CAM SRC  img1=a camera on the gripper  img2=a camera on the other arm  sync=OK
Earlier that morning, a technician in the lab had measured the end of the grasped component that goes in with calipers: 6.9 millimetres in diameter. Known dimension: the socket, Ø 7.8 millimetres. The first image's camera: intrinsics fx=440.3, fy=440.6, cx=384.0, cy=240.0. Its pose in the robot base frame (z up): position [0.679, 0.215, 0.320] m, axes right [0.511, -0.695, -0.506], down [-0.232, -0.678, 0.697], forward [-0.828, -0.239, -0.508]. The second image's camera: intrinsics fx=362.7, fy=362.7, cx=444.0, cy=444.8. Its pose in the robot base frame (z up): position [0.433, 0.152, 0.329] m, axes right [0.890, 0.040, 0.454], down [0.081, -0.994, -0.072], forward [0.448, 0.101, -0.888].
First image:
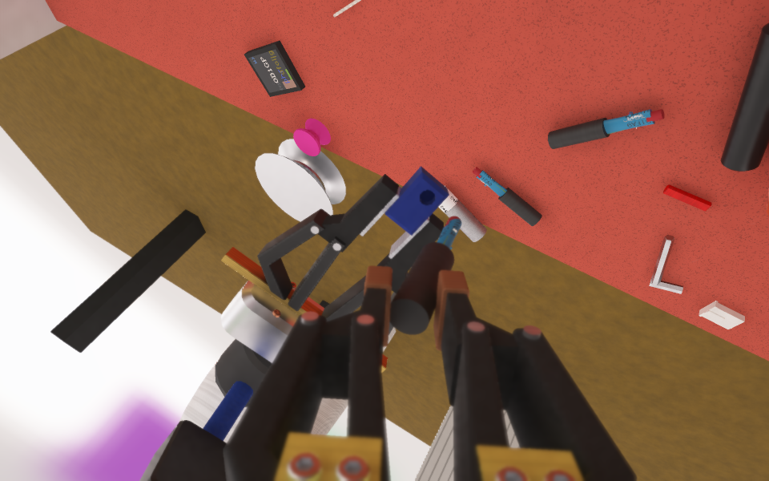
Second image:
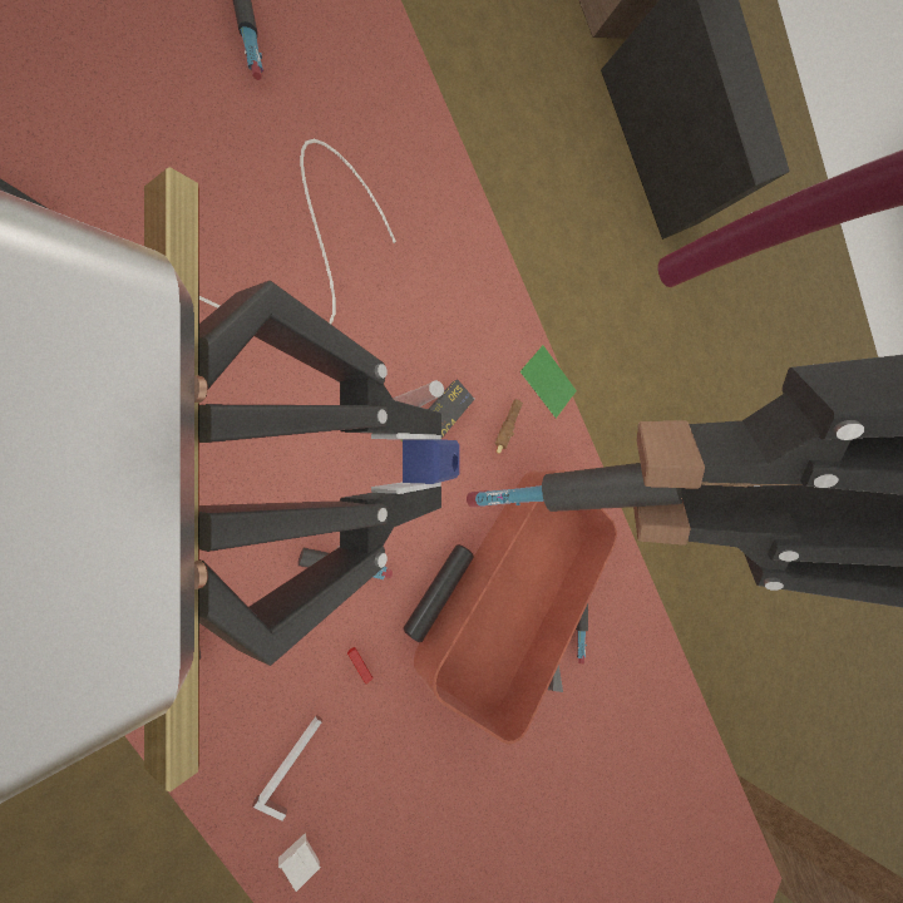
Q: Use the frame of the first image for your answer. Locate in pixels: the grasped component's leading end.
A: (454, 222)
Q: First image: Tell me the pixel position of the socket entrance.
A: (427, 197)
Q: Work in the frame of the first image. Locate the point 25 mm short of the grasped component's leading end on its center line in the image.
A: (443, 244)
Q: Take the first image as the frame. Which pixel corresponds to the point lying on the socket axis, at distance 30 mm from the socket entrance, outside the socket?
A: (431, 216)
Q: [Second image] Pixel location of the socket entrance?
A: (455, 462)
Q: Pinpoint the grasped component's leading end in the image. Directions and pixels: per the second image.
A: (470, 499)
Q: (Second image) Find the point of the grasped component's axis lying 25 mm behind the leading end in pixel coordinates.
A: (520, 495)
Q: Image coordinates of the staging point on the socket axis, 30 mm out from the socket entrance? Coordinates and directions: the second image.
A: (520, 463)
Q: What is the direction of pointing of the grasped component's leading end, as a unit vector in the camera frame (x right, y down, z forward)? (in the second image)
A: [-0.79, 0.16, 0.60]
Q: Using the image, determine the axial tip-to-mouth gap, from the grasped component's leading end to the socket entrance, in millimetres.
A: 7.2
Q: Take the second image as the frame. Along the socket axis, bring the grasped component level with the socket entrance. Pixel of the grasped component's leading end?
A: (455, 498)
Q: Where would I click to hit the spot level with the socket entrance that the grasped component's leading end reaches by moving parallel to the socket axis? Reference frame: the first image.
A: (453, 217)
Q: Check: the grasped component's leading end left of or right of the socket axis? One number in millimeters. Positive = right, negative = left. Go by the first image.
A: +9.8
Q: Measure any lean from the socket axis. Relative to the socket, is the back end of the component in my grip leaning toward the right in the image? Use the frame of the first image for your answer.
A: No
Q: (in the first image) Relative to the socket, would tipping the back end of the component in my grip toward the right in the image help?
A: Yes
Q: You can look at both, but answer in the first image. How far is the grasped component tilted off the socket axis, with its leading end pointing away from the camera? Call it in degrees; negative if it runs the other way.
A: -1
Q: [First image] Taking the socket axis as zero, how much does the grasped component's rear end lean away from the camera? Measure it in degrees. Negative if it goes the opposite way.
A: +1
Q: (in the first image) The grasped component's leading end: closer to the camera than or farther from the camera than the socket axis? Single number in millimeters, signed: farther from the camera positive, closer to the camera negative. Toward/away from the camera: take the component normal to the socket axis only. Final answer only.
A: +13.7
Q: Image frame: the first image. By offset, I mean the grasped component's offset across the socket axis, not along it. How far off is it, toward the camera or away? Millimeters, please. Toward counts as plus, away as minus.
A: -13.7 mm
